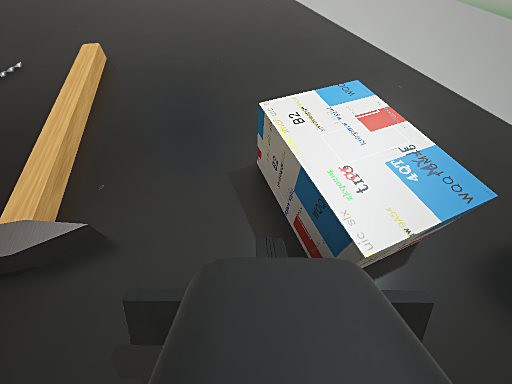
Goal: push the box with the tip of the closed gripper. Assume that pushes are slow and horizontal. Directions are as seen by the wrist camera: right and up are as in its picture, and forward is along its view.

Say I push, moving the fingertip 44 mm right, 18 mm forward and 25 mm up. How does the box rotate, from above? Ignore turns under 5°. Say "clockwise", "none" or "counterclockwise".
counterclockwise

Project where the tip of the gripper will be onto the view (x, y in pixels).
(331, 202)
